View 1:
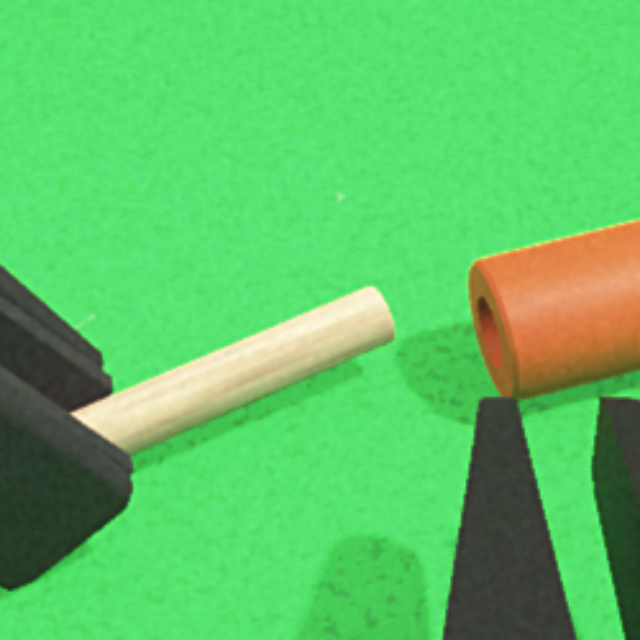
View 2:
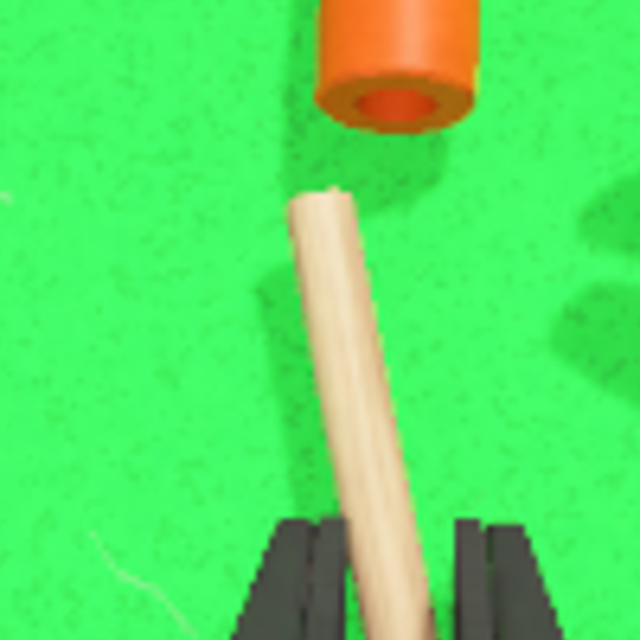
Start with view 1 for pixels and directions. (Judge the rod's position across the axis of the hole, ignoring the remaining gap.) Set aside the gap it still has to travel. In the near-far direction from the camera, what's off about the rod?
It's too far from the camera.

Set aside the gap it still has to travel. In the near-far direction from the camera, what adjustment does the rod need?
Move it nearer the camera.

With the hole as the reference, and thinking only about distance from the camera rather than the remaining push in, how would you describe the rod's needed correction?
Closer to the camera

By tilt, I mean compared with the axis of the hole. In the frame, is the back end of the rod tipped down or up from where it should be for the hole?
down

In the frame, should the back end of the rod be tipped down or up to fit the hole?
up

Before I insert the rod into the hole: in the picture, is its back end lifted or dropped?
Dropped

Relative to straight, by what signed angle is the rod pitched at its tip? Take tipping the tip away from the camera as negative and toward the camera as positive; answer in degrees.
-8°

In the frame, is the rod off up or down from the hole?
up
